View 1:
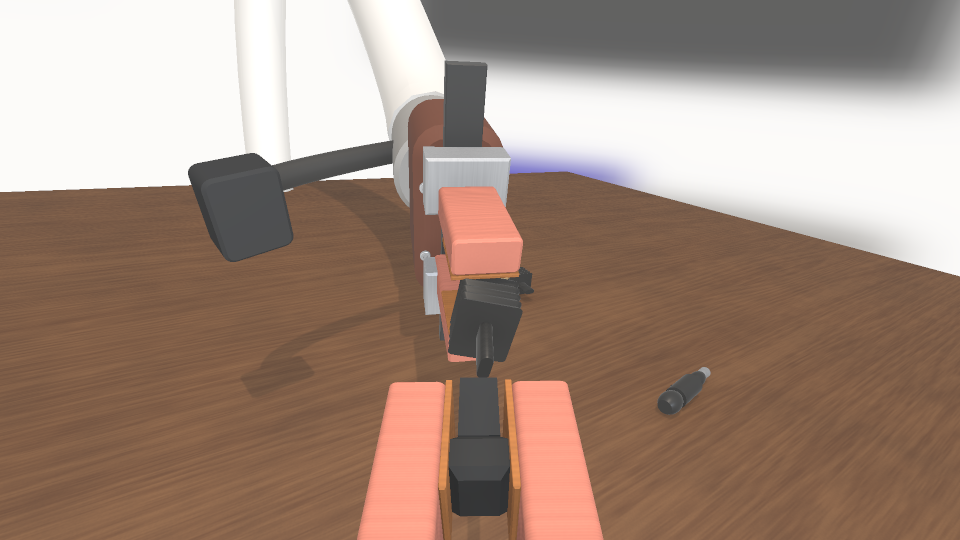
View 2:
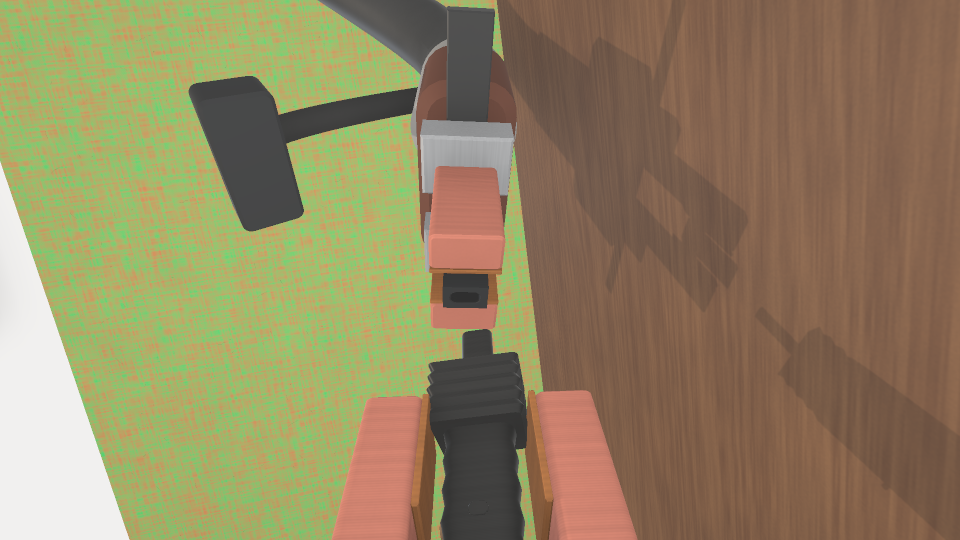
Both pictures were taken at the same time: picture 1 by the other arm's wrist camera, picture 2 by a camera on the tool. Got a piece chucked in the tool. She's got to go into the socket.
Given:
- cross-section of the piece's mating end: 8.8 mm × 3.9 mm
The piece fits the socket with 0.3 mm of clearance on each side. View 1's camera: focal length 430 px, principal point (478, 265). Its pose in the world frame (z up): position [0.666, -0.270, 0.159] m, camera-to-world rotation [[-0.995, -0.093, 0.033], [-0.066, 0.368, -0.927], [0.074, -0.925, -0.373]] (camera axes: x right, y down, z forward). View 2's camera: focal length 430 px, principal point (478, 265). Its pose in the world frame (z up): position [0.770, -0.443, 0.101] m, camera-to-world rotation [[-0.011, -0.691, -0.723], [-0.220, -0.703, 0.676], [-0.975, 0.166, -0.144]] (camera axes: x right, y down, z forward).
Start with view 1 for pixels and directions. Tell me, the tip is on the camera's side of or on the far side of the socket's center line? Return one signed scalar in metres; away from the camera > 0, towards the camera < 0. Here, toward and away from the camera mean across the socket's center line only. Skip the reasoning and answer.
0.003

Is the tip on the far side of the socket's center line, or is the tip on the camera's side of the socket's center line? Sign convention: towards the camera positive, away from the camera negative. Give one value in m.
-0.003

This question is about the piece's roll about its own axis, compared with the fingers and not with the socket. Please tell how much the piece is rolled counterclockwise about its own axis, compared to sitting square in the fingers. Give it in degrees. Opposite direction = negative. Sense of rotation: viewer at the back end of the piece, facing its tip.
9.0

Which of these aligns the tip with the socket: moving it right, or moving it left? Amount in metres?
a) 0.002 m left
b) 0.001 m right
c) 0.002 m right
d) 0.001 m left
a

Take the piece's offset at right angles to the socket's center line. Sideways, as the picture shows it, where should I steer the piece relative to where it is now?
Further left

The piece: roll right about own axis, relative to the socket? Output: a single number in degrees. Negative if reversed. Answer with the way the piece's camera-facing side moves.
13.1

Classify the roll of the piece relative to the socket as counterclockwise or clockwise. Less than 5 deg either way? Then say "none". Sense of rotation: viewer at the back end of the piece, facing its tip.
Counterclockwise

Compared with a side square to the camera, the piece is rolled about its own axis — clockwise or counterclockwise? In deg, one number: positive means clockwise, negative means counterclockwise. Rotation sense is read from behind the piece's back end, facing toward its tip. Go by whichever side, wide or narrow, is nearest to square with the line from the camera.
-14.2
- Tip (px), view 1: (485, 368)
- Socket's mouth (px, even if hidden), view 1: (478, 396)
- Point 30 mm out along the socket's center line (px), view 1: (478, 319)
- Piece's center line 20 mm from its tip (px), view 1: (483, 322)
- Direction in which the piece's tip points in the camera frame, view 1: [0.01, 0.54, -0.84]
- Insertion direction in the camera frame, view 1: [0.01, 0.54, -0.84]
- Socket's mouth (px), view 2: (465, 298)
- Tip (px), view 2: (476, 334)
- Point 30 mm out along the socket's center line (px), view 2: (466, 381)
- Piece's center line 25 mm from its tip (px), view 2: (479, 412)
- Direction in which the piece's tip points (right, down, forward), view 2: [-0.03, -0.66, 0.75]
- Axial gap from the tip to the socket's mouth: 0.013 m
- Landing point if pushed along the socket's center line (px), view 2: (475, 302)
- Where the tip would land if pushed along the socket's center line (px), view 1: (486, 405)
